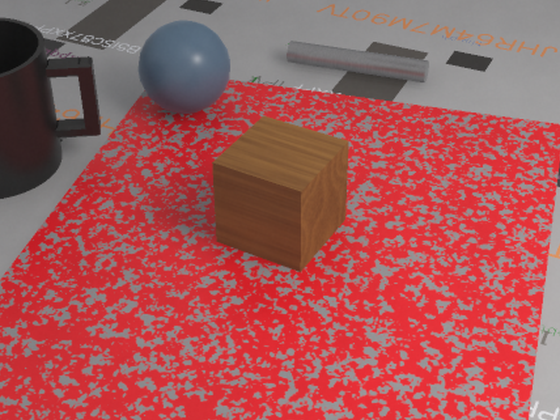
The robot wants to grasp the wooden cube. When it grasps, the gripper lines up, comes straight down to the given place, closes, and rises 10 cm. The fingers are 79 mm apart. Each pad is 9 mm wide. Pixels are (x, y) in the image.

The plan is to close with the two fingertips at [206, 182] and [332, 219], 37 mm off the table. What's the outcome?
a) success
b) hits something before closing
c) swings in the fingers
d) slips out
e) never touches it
a
